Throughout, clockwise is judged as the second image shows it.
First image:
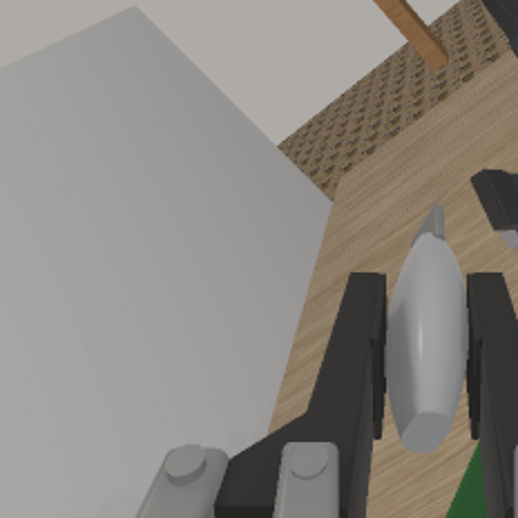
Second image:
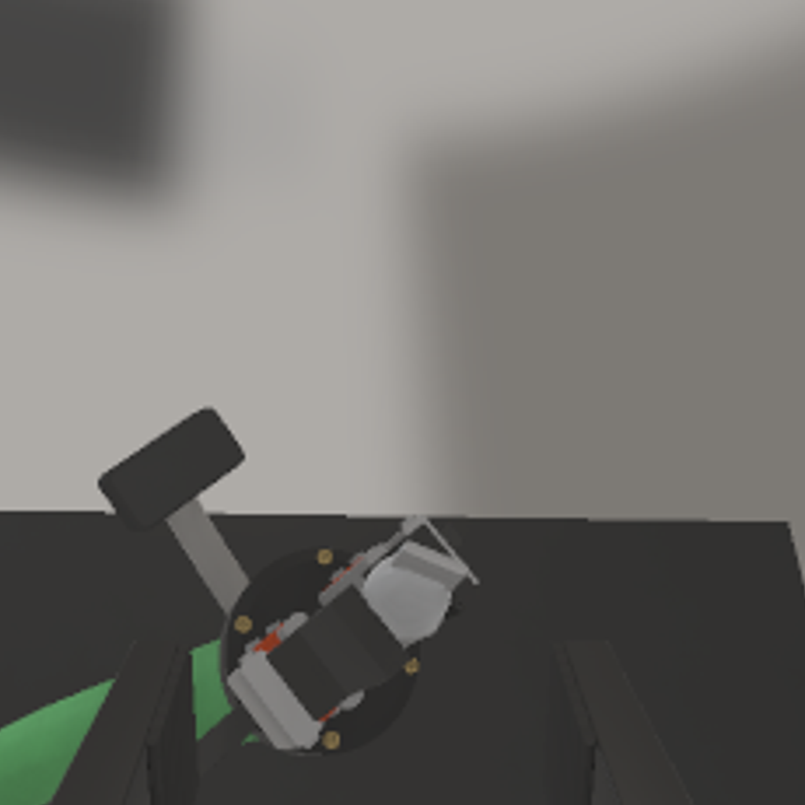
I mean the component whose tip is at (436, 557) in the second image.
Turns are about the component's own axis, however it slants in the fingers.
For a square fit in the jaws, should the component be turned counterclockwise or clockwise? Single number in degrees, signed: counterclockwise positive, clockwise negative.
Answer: -28

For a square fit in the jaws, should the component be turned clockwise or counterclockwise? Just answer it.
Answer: Clockwise
